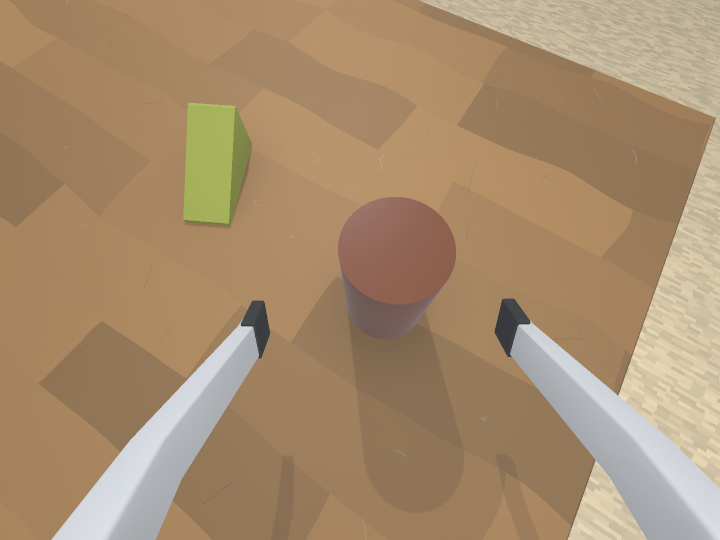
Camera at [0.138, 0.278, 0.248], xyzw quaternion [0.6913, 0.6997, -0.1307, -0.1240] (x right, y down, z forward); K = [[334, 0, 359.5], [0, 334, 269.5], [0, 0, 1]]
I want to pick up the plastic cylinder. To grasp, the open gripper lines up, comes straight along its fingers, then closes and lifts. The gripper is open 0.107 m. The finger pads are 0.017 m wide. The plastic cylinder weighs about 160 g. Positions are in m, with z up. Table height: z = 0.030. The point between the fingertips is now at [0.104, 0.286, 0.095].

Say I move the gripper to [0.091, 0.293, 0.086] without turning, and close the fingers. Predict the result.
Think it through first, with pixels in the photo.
Open fingertips: [289, 296] and [500, 294]
Their height above the table: 0.056 m
Way in: clear.
The fingers overlap it by 0.024 m from their tips.
Width at the pads: 0.048 m
Once gripped, the pads press on it about 20° from head-on.
Weight: about 160 g
Center of mass: [389, 280]
The pads can hold that.
Answer: It's held firmly, and lifts cleanly.

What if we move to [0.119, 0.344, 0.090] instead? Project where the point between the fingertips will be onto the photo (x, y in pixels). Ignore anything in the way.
[507, 352]

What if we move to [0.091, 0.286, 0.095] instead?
[382, 289]
